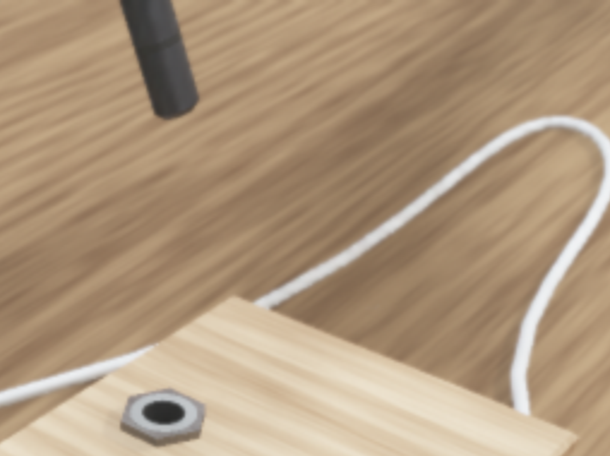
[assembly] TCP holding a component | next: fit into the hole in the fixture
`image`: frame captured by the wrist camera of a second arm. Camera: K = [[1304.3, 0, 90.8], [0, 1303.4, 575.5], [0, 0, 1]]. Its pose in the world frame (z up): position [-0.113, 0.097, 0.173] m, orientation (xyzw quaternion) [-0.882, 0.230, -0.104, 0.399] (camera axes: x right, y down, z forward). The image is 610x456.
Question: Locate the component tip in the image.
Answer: (178, 112)
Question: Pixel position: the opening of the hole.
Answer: (163, 412)
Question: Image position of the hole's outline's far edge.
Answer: (164, 400)
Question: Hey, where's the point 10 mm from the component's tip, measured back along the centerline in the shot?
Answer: (156, 37)
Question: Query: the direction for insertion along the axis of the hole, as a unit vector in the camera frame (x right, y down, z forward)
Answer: [0.00, 0.75, 0.66]
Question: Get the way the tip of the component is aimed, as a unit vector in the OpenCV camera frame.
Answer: [0.32, 0.78, 0.54]
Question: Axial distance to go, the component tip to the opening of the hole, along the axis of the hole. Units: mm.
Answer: 47.1 mm
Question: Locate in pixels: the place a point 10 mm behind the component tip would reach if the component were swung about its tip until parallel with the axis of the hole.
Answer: (182, 35)
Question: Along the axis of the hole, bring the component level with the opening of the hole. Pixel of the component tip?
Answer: (165, 408)
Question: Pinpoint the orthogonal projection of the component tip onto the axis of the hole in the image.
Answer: (176, 115)
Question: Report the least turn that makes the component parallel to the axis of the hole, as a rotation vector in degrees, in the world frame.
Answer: [15, 13, 0]
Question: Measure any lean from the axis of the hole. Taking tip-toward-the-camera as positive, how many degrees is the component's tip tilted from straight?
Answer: 5 degrees
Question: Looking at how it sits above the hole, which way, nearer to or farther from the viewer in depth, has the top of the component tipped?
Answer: Away from the viewer
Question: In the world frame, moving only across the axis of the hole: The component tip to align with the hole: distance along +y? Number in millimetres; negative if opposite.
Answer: -0.7
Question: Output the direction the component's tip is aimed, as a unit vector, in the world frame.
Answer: [0.23, -0.25, -0.94]
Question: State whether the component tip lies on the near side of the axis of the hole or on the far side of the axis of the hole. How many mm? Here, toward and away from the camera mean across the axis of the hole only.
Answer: far side, 1.0 mm
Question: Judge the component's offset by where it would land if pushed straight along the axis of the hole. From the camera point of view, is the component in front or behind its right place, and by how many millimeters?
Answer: Behind, 1.0 mm
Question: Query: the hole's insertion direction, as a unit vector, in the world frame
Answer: [0.00, 0.00, -1.00]
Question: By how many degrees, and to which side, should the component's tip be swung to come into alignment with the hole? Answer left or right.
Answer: 19 degrees, left
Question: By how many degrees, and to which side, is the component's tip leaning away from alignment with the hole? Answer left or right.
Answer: 19 degrees, right
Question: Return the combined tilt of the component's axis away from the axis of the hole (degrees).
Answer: 20 degrees
